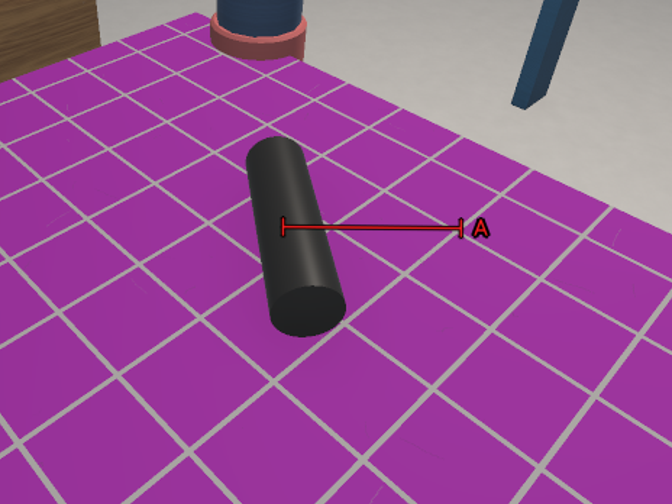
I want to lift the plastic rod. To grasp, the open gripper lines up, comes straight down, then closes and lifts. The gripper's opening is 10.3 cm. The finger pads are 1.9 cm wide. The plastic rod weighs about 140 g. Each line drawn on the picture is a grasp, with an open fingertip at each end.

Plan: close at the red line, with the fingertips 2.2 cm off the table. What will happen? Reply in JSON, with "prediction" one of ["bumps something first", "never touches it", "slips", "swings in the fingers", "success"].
{"prediction": "bumps something first"}
